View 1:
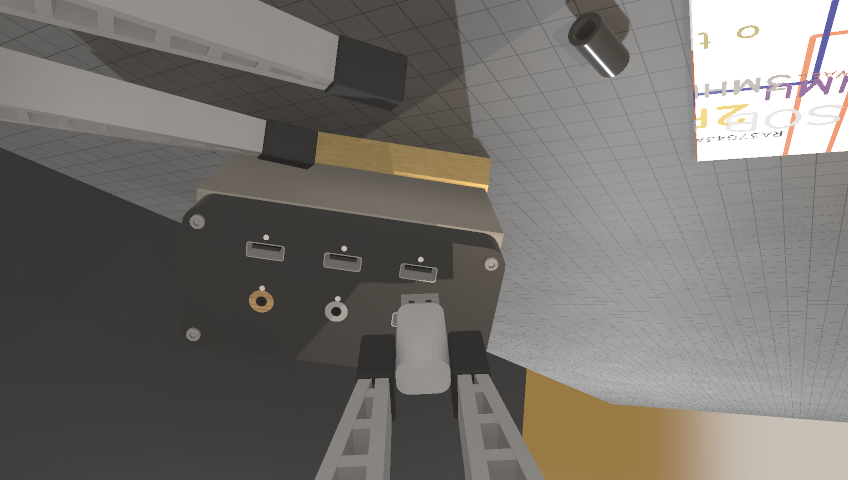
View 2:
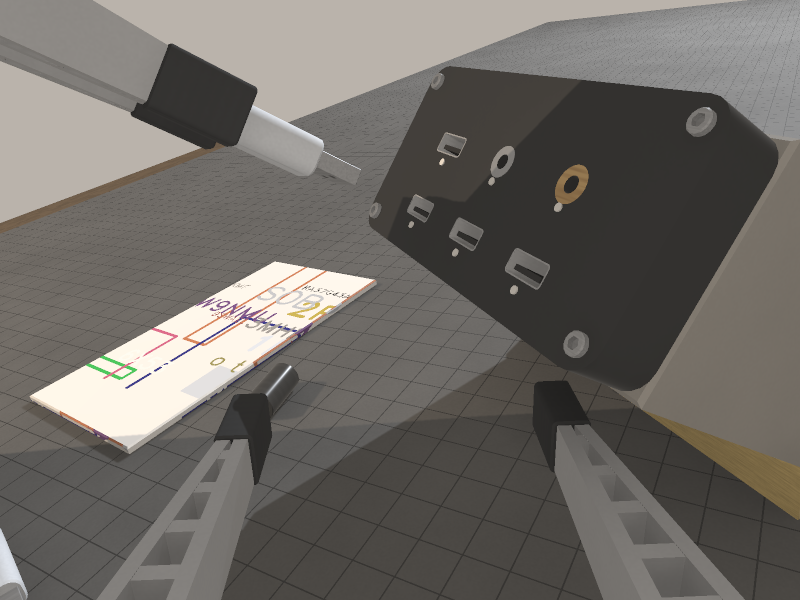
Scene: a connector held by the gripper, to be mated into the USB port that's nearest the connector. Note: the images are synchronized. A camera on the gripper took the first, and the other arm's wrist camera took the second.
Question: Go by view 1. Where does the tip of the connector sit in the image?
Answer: x=419, y=299
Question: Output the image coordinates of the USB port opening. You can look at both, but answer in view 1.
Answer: x=418, y=272
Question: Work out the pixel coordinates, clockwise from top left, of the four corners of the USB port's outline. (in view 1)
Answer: x=401, y=263, x=436, y=268, x=434, y=281, x=399, y=277
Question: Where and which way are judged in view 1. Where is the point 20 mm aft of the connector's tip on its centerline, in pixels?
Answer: x=421, y=330
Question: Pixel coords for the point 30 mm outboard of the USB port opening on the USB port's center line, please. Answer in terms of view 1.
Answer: x=419, y=311
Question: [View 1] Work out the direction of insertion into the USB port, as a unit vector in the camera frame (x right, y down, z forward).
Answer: [-0.02, -0.36, 0.93]
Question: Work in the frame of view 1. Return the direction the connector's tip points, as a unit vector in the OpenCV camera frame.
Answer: [-0.02, -0.36, 0.93]
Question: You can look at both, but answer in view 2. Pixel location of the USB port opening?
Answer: x=420, y=208
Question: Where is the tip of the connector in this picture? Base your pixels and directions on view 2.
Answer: x=349, y=177
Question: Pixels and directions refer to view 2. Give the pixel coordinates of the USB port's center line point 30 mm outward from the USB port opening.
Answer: x=330, y=164
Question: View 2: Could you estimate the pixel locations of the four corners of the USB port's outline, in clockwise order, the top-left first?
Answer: x=415, y=195, x=433, y=205, x=425, y=221, x=407, y=210
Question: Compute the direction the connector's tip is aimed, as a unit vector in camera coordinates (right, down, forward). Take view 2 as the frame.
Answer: [0.81, 0.31, 0.50]
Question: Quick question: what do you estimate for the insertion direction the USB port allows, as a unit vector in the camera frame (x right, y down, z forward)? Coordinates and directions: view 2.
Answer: [0.81, 0.31, 0.50]
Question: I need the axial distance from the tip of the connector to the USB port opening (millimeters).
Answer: 23.5
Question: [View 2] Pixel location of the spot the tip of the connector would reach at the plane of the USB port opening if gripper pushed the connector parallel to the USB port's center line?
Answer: x=418, y=210
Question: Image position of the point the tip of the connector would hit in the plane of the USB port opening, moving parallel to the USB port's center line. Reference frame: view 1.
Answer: x=418, y=270
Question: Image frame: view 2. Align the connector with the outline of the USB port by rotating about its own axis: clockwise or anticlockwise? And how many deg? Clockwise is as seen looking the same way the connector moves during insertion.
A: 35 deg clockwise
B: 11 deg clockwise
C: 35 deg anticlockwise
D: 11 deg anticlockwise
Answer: B
